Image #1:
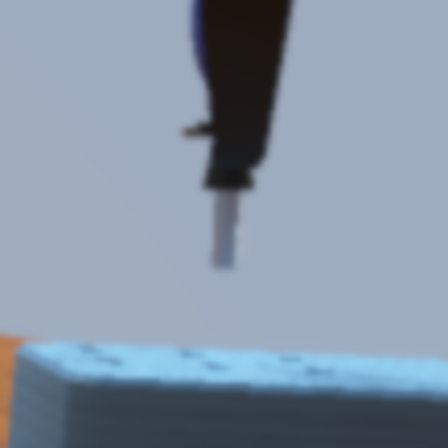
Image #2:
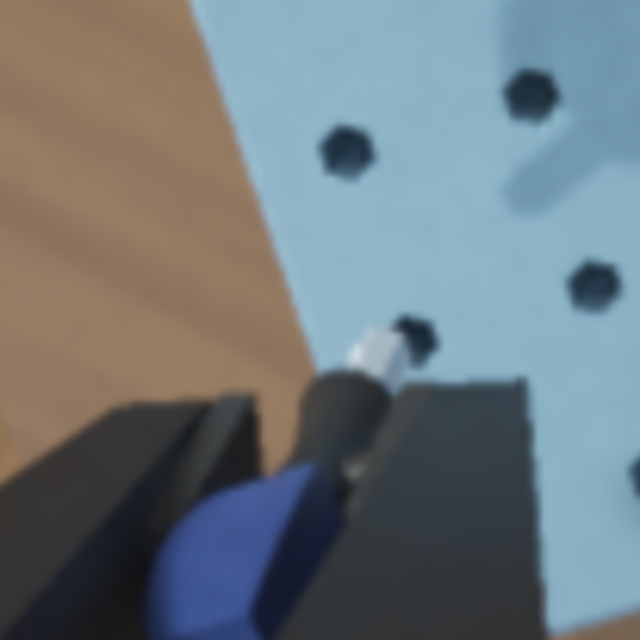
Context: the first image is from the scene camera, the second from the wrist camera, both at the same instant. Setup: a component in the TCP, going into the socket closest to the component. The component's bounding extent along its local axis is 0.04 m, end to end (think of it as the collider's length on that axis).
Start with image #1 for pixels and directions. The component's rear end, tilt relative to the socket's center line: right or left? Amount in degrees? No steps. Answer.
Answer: left, 3°
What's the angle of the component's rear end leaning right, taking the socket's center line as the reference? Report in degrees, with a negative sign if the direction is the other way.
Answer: -3
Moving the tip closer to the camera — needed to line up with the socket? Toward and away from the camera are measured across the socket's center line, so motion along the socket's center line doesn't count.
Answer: no
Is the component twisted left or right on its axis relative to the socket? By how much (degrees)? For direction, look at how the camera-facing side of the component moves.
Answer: Unclear from this view: probably between 9° left and 19° right. I'd look again from closer, or from another side.
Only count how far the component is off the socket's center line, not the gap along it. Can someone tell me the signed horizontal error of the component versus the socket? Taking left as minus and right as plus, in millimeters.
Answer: +4 mm
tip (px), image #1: [225, 267]
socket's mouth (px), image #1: [189, 353]
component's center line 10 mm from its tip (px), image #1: [228, 190]
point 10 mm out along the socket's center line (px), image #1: [196, 277]
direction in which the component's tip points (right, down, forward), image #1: [0.00, 0.97, 0.24]
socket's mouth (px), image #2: [412, 342]
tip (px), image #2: [384, 352]
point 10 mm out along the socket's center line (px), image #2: [376, 399]
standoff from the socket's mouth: 12 mm
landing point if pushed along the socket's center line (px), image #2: [424, 290]
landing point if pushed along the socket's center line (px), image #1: [217, 356]
